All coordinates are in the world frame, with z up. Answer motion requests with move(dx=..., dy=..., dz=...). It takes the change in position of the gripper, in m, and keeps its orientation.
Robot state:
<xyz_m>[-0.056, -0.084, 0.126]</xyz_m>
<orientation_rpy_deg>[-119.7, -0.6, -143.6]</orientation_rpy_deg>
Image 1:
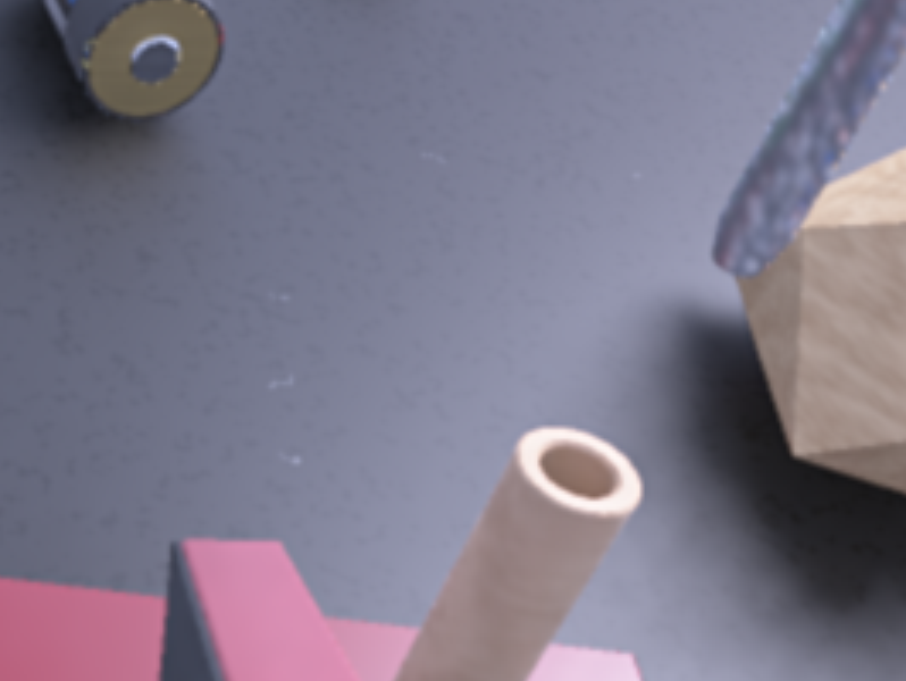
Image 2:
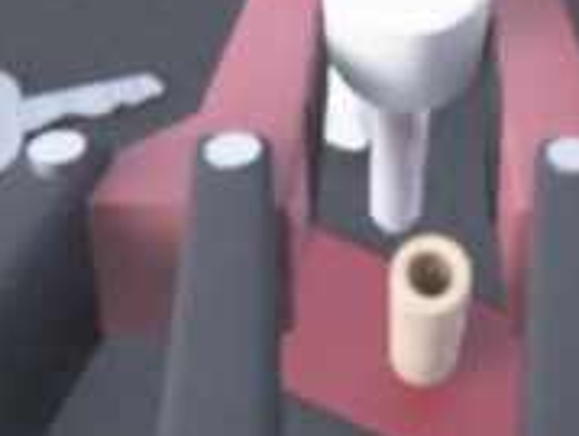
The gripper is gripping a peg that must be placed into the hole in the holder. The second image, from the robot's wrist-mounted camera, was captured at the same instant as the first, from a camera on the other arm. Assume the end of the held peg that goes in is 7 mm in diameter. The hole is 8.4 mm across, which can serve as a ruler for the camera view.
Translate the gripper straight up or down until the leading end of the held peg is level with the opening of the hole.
move(dx=0.000, dy=0.000, dz=-0.026)
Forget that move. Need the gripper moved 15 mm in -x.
move(dx=-0.015, dy=0.000, dz=0.000)
